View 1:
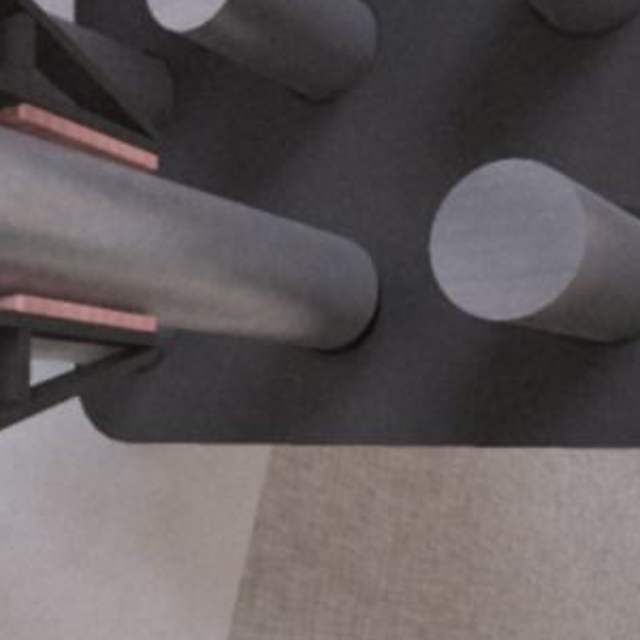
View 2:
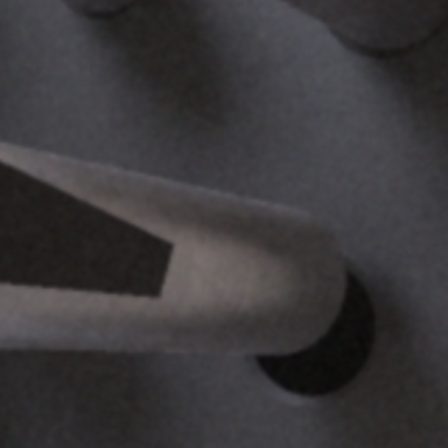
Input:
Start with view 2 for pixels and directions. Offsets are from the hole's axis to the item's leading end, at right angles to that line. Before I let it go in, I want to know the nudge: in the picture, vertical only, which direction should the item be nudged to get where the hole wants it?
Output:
Down
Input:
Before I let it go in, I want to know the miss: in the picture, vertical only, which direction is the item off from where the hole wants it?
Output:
Up
